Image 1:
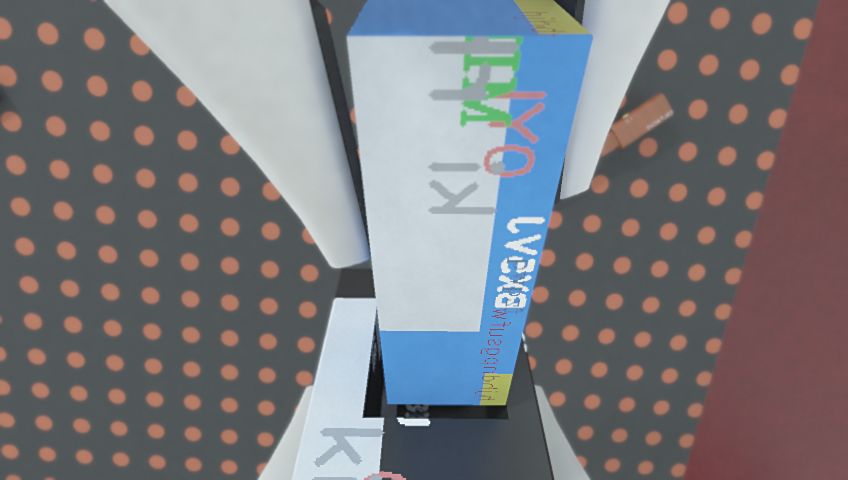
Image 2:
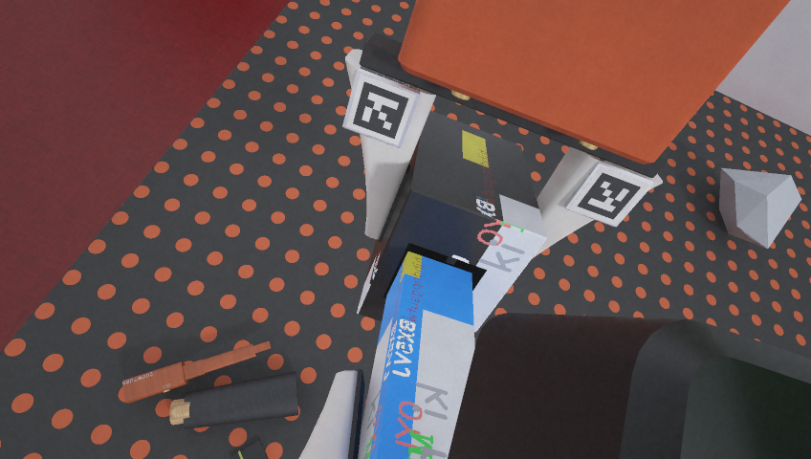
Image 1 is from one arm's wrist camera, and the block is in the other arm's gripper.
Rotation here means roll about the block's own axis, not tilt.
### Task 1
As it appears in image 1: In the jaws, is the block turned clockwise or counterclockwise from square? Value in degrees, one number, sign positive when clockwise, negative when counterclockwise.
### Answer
21
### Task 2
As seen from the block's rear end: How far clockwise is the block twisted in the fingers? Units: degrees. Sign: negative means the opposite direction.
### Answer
21
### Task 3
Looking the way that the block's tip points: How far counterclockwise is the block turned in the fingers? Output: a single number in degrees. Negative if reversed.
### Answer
-21
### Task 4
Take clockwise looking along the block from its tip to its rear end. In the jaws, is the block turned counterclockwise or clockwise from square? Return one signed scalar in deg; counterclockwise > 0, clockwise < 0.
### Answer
21
